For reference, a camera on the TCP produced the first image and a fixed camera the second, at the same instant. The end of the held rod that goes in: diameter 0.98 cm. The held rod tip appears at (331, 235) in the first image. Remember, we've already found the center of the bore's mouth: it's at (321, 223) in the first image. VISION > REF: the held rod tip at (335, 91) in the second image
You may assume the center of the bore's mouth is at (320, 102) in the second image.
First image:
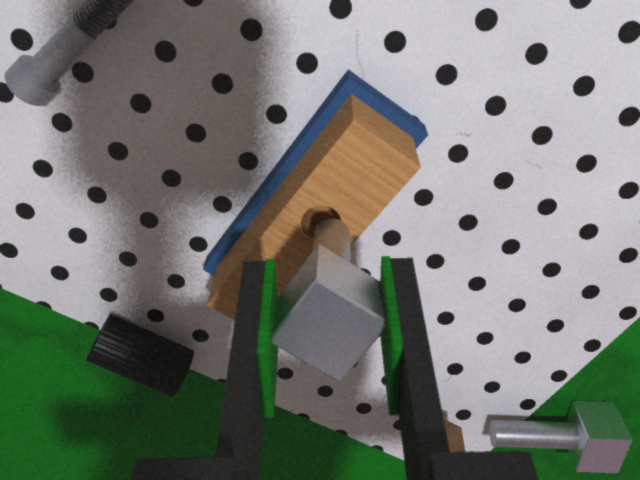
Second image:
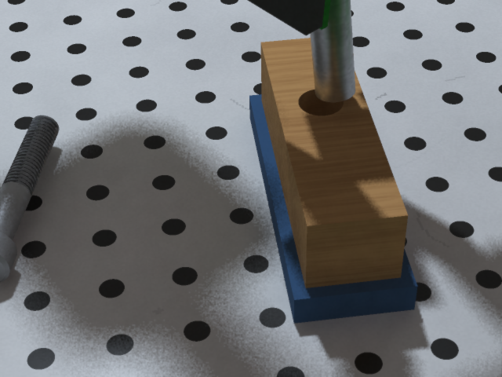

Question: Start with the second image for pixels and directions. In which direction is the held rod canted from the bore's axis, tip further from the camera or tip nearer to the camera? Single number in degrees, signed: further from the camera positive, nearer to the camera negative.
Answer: -4
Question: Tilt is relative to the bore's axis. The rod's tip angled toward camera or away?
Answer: toward
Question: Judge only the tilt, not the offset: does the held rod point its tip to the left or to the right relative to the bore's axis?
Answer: Right
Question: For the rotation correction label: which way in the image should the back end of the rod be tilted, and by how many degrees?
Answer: Right, 6°
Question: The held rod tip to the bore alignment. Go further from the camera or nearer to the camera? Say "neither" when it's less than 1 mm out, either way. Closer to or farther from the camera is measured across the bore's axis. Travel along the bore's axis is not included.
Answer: neither
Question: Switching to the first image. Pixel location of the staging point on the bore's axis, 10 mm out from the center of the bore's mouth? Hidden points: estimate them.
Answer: (320, 243)
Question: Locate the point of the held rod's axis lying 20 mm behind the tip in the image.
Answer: (330, 270)
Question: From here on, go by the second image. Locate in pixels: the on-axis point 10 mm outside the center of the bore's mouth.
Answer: (322, 67)
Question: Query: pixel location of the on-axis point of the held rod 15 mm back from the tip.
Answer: (331, 36)
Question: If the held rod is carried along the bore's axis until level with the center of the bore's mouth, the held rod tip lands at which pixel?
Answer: (334, 100)
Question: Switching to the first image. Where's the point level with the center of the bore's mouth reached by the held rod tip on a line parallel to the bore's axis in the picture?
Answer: (331, 229)
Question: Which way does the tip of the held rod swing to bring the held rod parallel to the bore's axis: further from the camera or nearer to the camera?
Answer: Nearer
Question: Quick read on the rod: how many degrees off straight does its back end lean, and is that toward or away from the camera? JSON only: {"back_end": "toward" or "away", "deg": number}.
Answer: {"back_end": "toward", "deg": 7}
